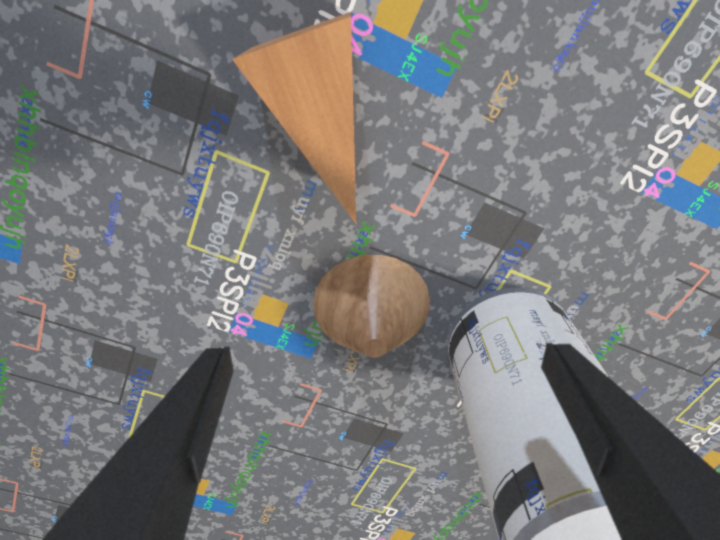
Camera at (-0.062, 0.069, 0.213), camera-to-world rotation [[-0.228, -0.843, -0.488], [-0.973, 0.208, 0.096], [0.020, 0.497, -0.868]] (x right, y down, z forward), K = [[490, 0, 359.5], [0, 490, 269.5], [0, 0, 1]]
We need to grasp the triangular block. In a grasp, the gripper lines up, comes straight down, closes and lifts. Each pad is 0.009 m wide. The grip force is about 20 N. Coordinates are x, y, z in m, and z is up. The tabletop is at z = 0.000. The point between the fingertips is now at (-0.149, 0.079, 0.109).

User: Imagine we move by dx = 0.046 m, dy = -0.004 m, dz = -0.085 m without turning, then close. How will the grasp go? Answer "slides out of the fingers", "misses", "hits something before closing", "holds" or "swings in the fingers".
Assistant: holds
